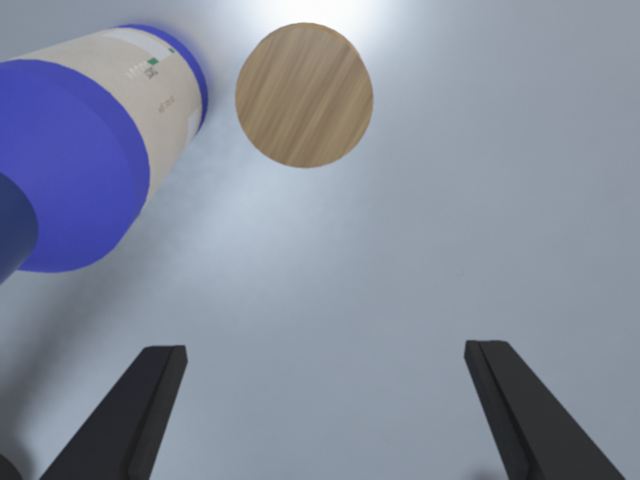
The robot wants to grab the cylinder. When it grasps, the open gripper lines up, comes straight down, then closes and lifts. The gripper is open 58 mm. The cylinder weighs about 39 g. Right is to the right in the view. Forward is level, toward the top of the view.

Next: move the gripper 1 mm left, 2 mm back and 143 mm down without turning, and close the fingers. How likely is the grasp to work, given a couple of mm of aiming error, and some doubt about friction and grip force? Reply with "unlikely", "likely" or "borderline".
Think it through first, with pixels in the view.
Open fingertips: (256, 150) and (385, 147)
Their height above the table: 9 mm
Way in: clear.
The fingers overlap it by 19 mm from their tips.
They meet a corner or a slope.
That's too steep for friction to hold.
Answer: unlikely
